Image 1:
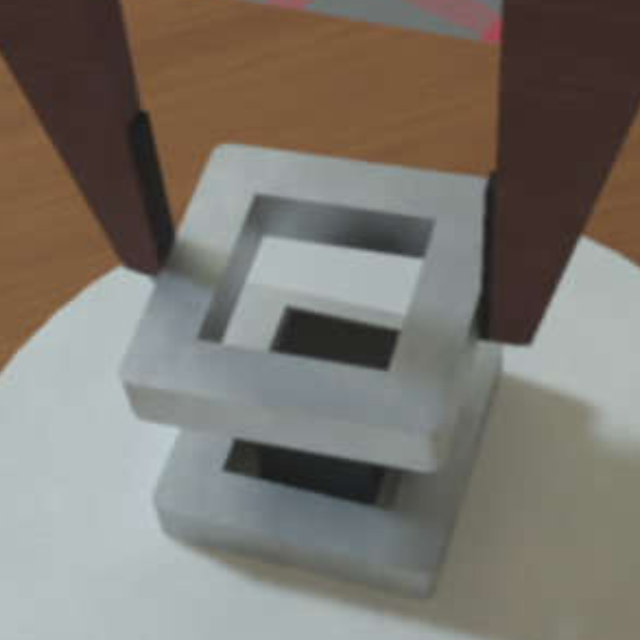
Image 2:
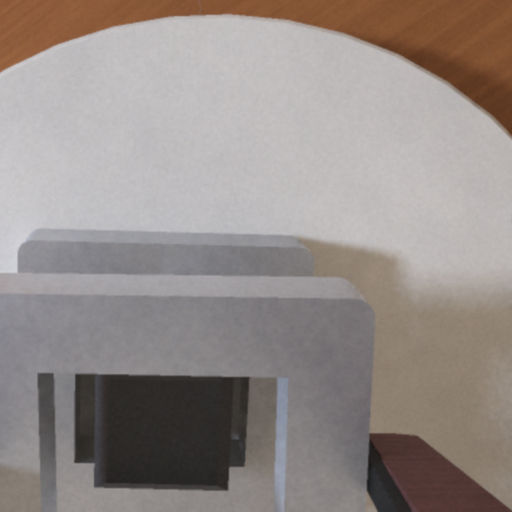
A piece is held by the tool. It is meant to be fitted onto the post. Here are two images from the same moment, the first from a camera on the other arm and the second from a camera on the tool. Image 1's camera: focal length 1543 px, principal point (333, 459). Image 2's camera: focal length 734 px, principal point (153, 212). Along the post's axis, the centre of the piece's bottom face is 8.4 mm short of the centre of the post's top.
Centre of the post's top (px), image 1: (325, 359)
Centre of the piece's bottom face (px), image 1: (325, 319)
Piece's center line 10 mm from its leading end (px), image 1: (318, 278)
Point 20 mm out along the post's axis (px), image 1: (317, 281)
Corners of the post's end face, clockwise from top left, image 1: (293, 309), (388, 330), (359, 411), (261, 389)
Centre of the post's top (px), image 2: (163, 432)
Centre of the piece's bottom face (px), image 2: (164, 451)
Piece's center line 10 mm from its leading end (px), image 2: (161, 491)
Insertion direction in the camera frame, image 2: [0.00, -0.17, 0.98]
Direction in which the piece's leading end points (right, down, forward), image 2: [0.05, -0.16, 0.99]
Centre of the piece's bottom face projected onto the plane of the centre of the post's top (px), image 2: (163, 422)
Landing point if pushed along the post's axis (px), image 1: (328, 351)
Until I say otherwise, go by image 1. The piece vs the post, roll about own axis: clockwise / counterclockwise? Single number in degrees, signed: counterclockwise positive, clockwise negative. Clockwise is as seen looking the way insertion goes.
2
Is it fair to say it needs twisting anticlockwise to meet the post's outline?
No
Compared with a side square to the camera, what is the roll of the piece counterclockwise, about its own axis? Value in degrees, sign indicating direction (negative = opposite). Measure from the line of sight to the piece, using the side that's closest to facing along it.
-24
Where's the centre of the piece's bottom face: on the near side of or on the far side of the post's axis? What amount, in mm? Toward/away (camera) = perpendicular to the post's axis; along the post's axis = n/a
1.5 mm to the far side
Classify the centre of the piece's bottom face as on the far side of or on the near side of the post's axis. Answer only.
Far side
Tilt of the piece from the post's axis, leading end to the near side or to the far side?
Near side
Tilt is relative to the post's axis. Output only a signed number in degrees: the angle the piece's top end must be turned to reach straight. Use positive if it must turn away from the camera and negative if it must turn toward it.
-2
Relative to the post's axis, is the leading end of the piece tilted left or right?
Right
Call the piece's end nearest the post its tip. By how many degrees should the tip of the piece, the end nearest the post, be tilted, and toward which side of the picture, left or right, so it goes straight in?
3° to the left
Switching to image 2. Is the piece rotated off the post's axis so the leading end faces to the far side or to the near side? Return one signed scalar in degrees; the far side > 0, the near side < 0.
1
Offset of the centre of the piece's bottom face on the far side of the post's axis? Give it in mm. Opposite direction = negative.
-1.7
